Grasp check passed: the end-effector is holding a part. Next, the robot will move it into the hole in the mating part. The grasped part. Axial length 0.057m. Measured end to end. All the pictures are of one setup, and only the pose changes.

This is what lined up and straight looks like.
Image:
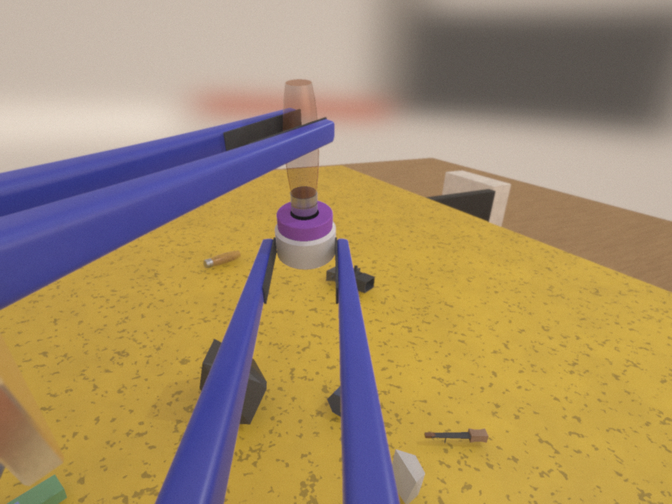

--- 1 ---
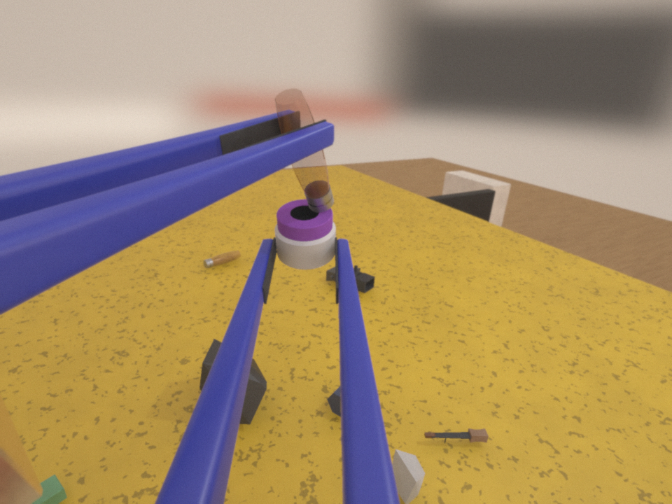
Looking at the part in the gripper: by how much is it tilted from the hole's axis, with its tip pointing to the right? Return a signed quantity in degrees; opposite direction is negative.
+12

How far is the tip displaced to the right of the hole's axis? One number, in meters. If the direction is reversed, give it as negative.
+0.008

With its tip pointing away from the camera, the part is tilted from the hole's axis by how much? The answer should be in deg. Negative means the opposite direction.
+15

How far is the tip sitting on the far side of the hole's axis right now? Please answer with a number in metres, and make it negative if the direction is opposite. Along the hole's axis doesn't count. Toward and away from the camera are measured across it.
+0.005

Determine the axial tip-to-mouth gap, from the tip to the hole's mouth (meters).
0.002 m

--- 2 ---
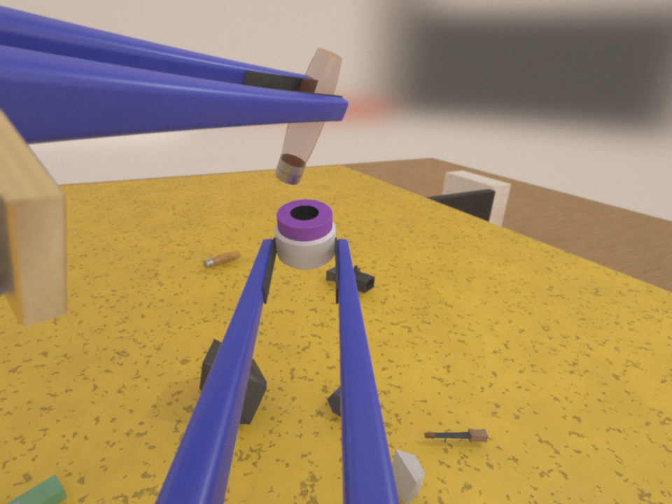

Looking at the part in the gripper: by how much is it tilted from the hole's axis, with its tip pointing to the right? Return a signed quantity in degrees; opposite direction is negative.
-21

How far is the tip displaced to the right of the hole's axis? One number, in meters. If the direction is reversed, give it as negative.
-0.007

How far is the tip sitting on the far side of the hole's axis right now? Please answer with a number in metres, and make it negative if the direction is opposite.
+0.010

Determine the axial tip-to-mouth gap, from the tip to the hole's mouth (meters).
0.013 m

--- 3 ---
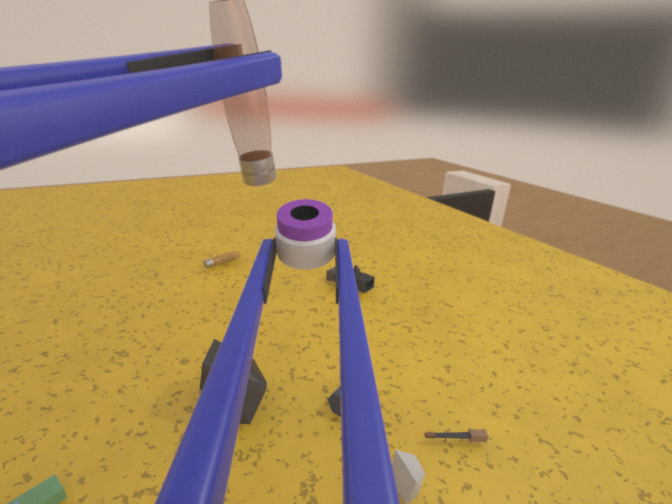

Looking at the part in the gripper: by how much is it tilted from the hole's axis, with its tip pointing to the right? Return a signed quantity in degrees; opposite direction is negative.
+4

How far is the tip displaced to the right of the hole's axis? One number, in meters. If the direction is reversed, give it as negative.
-0.017

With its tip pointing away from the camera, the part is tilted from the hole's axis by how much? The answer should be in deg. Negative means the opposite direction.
-5

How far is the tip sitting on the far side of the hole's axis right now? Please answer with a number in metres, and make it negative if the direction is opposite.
-0.025

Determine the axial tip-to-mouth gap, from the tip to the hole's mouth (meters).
0.030 m

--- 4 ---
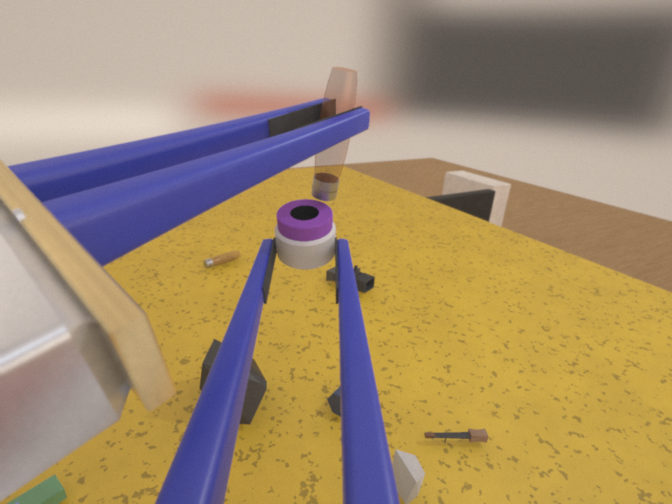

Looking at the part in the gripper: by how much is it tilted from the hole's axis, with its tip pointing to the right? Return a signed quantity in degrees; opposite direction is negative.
-10

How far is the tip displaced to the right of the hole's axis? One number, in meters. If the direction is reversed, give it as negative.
+0.009

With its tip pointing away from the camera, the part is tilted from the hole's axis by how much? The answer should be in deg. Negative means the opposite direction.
-4

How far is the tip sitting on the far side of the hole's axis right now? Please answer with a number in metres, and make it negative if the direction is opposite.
+0.009

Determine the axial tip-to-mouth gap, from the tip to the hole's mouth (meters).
0.004 m

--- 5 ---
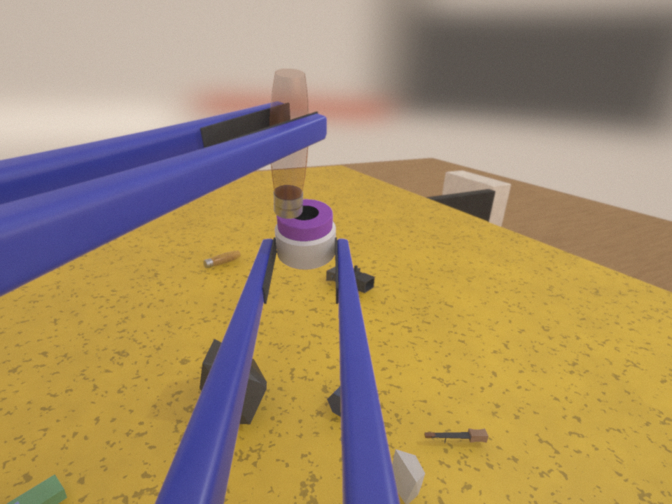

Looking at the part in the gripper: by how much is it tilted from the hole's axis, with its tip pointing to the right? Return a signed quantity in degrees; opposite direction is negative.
-4

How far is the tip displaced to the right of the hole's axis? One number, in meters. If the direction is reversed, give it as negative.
-0.007

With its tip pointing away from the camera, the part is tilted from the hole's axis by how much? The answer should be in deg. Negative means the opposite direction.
+4

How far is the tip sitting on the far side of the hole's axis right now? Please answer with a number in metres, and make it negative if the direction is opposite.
-0.012

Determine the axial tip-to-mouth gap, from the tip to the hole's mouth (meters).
0.009 m

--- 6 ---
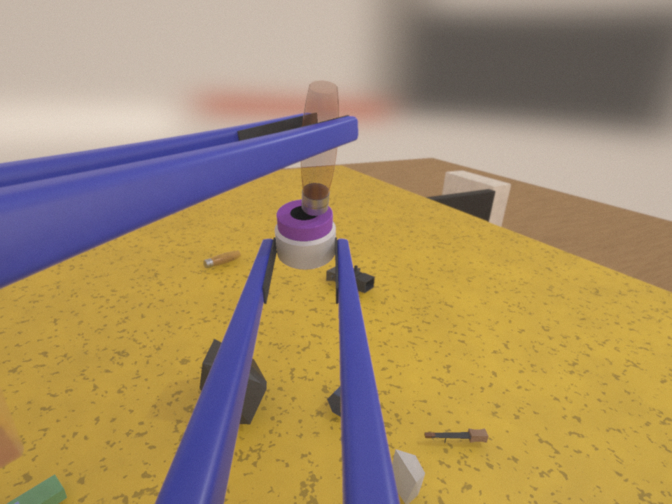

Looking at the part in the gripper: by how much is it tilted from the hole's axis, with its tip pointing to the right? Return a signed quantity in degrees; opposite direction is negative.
-4

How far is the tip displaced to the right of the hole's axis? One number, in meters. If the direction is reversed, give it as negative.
+0.005

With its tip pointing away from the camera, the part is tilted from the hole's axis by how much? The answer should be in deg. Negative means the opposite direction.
+11

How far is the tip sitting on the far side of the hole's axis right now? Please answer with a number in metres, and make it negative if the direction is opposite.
-0.002

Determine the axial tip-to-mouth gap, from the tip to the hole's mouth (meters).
0.004 m

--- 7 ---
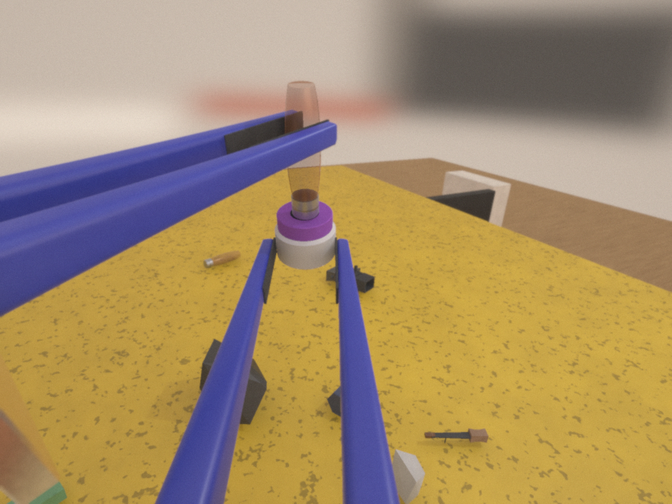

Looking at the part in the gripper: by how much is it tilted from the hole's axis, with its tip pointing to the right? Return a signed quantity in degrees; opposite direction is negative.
-1

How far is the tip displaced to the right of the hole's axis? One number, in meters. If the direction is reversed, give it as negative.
0.000

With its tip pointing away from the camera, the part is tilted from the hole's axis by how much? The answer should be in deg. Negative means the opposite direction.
+1

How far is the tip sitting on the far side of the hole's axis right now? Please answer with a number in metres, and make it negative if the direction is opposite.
-0.003

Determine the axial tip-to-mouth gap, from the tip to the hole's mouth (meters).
0.001 m
